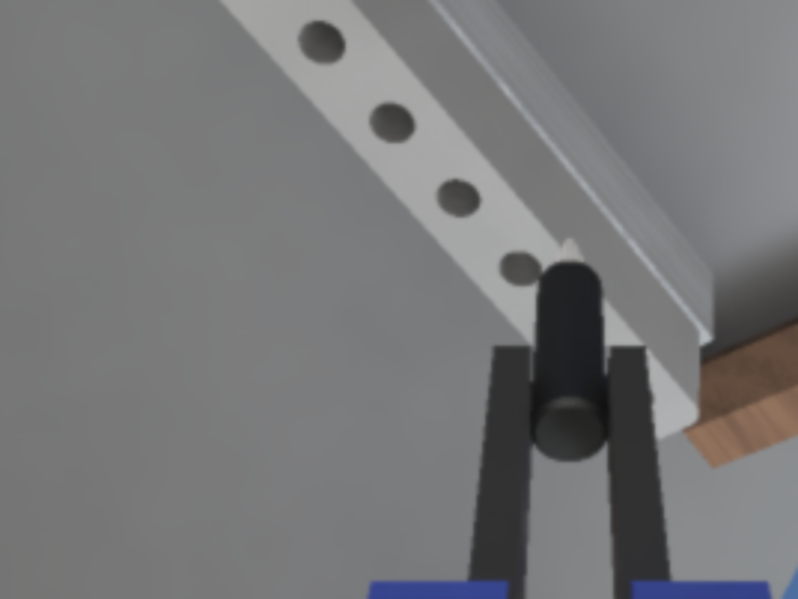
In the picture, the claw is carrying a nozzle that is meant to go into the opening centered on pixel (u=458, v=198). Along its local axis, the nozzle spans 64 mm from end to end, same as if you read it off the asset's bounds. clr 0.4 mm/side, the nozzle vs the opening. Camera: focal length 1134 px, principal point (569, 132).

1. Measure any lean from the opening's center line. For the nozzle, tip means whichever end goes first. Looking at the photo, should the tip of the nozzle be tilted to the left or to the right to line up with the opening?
To the right.
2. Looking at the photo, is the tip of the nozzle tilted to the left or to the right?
To the left.
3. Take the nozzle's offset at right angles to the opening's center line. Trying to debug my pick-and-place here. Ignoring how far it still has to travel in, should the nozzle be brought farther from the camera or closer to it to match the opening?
Farther
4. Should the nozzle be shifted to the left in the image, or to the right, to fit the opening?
It should be shifted to the left.
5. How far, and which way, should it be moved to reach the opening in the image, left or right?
26.5 mm left
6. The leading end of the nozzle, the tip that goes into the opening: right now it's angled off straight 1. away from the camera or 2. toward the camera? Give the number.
1
